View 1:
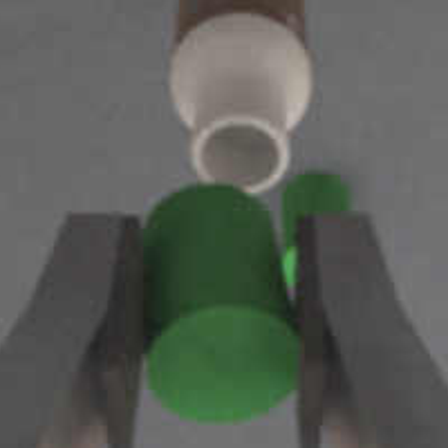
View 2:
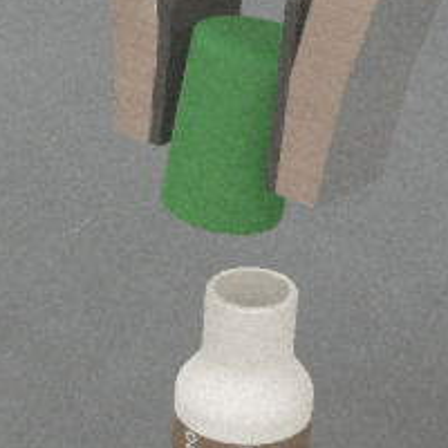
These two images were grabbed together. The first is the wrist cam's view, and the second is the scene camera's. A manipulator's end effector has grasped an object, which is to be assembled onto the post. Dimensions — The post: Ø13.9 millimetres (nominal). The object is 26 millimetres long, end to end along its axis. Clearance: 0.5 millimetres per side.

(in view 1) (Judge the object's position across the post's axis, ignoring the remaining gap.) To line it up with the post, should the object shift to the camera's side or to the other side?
the camera's side
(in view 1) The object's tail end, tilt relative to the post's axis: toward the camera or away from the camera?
Toward
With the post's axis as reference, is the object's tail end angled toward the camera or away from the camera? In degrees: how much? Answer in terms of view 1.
Toward, 6°
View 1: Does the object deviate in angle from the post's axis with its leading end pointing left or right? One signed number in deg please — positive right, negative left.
-6
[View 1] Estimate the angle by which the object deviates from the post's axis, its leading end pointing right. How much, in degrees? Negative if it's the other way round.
-6
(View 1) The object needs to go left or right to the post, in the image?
Right
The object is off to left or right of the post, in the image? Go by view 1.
Left
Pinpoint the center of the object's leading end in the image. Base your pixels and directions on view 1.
(208, 239)
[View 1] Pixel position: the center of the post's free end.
(240, 157)
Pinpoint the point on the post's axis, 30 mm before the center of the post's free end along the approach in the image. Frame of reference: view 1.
(238, 305)
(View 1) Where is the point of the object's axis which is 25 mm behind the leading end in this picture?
(224, 363)
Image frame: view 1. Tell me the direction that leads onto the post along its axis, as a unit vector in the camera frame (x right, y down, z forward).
[0.00, -0.70, 0.72]
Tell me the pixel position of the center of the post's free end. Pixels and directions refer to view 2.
(252, 288)
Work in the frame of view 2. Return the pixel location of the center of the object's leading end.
(220, 205)
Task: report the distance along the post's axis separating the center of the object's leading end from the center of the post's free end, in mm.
14 mm
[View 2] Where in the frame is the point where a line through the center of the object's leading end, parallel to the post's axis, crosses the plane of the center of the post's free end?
(215, 287)
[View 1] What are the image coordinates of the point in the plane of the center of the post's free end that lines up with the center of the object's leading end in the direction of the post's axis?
(210, 177)
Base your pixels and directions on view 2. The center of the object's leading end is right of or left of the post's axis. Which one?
Left
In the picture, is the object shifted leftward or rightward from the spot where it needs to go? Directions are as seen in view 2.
It's shifted leftward.
